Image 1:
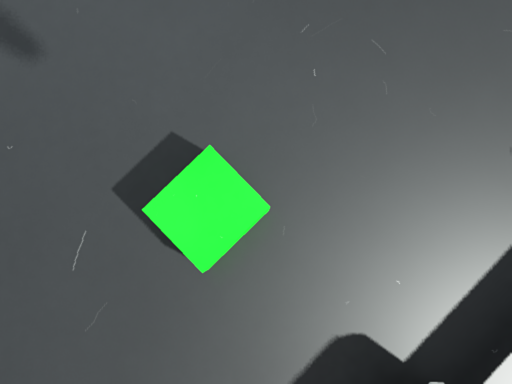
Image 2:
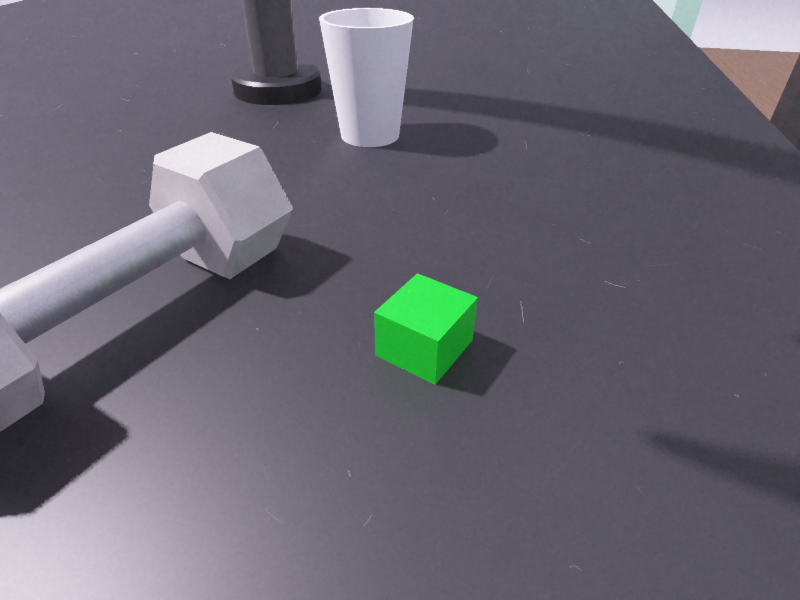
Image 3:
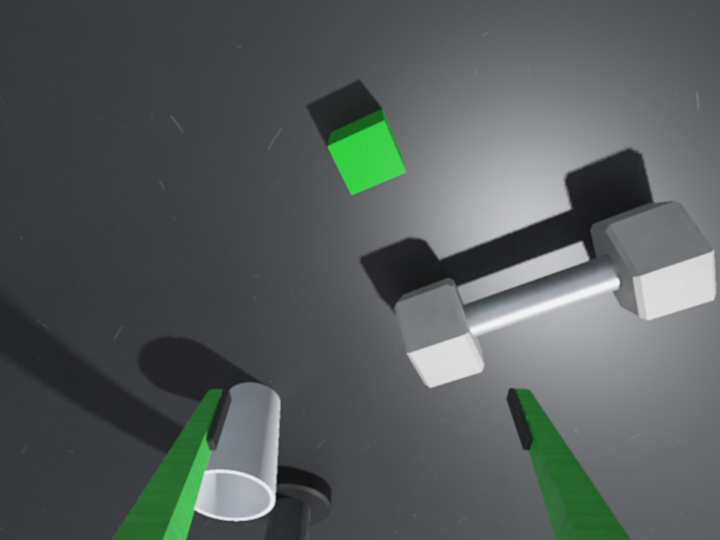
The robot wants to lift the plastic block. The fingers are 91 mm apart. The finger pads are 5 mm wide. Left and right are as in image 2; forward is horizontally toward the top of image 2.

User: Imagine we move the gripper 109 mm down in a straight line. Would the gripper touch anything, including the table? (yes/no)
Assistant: no
